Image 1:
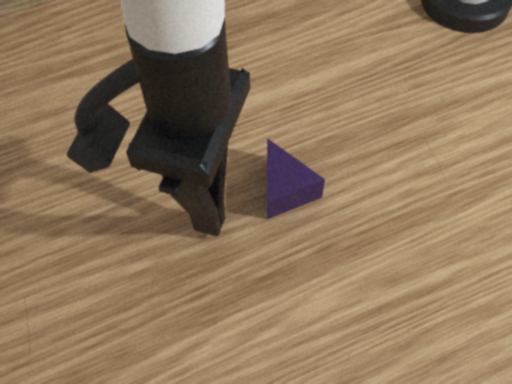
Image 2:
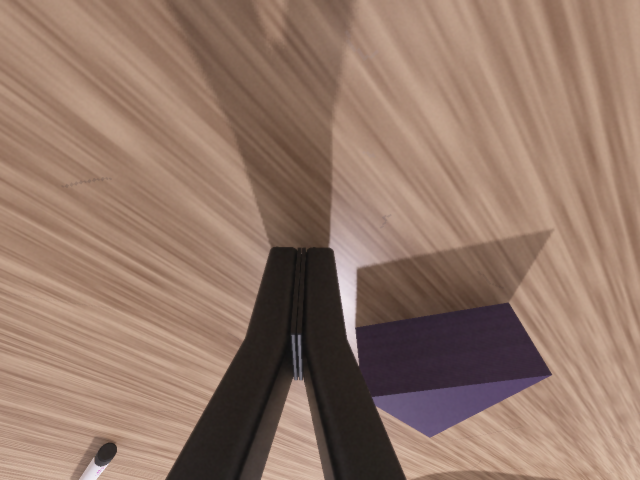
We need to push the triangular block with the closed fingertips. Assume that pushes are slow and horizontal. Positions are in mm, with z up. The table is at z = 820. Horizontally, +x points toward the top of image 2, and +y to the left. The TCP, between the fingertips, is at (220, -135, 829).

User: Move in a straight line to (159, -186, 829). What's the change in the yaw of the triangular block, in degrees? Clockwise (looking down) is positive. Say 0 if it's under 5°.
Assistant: -60

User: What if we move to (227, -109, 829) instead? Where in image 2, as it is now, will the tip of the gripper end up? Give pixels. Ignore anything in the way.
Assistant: (216, 257)
